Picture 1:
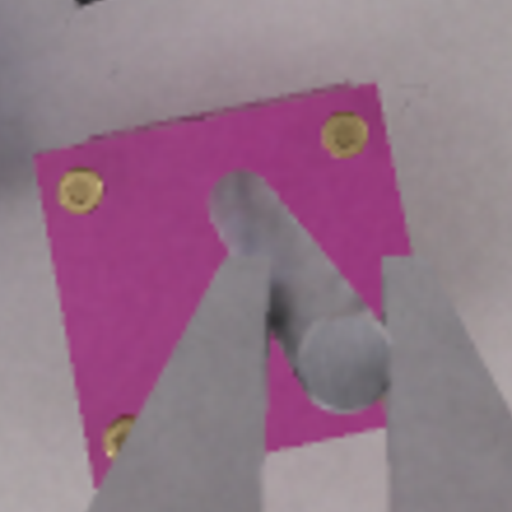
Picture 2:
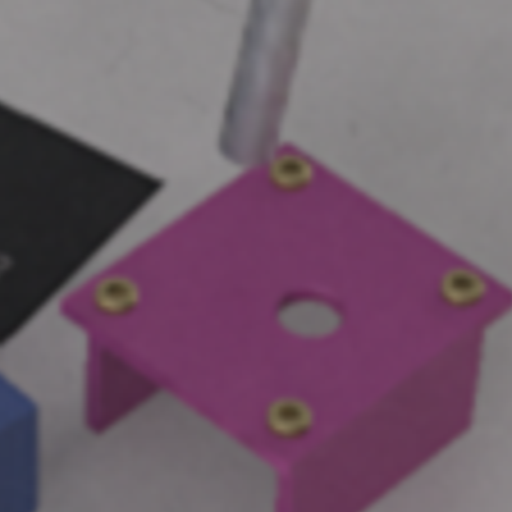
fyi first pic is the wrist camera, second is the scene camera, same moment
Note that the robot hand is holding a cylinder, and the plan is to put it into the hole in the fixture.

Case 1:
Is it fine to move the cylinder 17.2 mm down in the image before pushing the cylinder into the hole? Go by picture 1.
Not yet. Swing the cylinder's tail end 10° left, pivoting on its tip. Then make that move, and push it straight in.
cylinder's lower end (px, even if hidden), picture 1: (239, 203)
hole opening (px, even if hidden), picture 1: (243, 314)
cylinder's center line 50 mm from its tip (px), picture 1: (304, 299)
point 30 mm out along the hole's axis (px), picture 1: (230, 383)
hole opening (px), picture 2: (310, 310)
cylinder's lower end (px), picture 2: (245, 151)
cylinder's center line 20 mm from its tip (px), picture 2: (273, 32)
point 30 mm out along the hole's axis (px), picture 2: (325, 149)
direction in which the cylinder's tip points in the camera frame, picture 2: [-0.17, 0.73, 0.66]
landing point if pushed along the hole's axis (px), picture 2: (239, 236)
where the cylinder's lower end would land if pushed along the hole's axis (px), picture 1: (246, 179)
